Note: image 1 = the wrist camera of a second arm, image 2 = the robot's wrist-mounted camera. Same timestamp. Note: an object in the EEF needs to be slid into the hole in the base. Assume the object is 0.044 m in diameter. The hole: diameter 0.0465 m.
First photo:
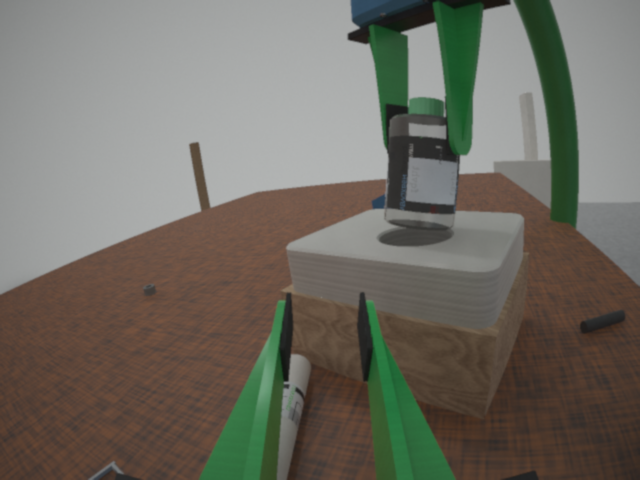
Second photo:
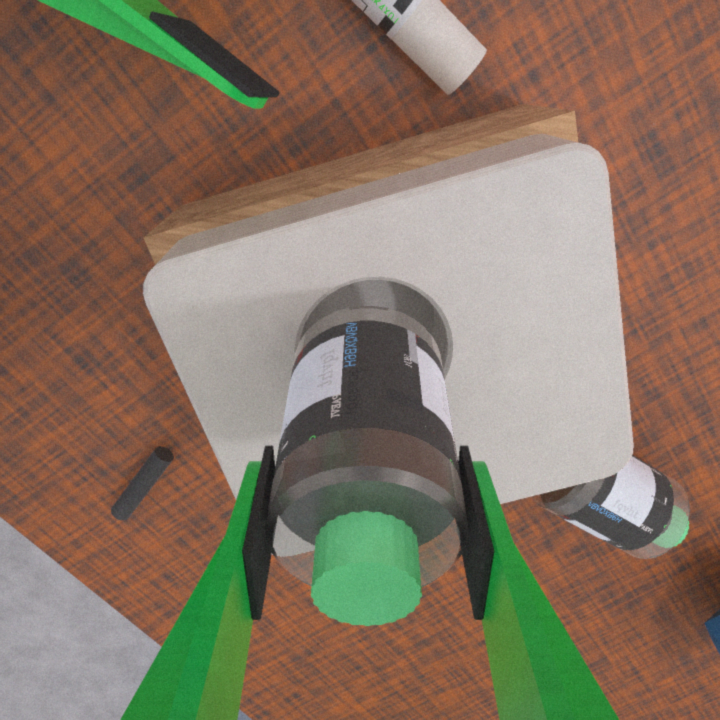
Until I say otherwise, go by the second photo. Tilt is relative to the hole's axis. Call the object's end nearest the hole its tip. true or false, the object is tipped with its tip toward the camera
true

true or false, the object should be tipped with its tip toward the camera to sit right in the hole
false

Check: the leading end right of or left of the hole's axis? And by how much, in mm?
Left, 3 mm

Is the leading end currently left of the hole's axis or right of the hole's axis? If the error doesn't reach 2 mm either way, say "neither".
Left

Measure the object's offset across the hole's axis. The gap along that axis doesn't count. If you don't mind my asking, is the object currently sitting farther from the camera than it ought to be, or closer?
farther

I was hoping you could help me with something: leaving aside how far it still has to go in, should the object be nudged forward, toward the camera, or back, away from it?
forward
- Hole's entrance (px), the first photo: (415, 234)
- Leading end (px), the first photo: (418, 224)
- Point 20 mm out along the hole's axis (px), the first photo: (412, 203)
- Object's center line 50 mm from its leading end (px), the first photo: (424, 143)
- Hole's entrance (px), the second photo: (374, 353)
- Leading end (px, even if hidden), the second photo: (367, 365)
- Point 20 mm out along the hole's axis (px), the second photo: (379, 382)
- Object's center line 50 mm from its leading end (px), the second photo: (366, 492)
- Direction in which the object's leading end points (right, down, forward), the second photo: [0.01, -0.59, 0.81]
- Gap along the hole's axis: 6 mm
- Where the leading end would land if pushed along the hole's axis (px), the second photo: (366, 356)
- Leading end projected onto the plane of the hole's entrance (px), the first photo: (419, 234)
